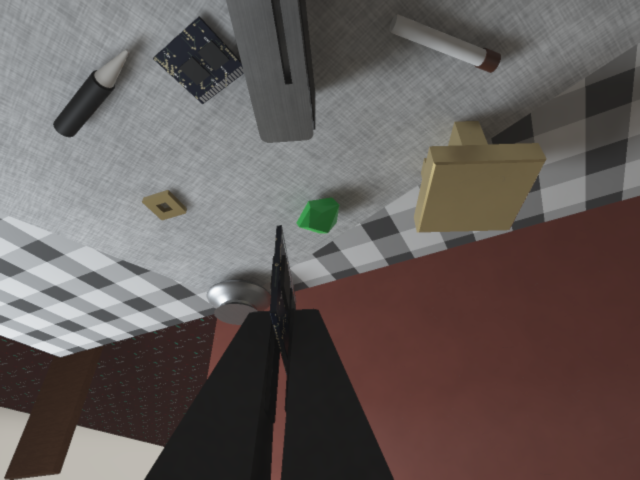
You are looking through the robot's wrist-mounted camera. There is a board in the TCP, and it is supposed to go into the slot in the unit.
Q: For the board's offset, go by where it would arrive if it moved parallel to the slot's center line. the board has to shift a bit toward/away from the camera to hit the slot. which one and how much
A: toward, 29 mm
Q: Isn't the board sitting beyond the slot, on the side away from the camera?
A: Yes
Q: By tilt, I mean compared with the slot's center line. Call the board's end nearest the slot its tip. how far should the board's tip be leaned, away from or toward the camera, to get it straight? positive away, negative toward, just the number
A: -11°
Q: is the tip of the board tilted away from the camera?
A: yes
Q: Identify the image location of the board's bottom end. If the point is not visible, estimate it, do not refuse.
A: (287, 265)
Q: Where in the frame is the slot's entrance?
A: (282, 42)
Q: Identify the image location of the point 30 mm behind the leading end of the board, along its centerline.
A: (283, 344)
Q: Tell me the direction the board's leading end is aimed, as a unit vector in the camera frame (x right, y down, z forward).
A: [-0.04, -0.65, 0.76]
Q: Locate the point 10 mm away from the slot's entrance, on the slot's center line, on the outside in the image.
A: (280, 55)
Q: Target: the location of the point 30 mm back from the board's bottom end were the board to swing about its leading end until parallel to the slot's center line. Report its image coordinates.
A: (282, 355)
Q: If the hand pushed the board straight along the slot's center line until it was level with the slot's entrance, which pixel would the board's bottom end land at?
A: (295, 108)
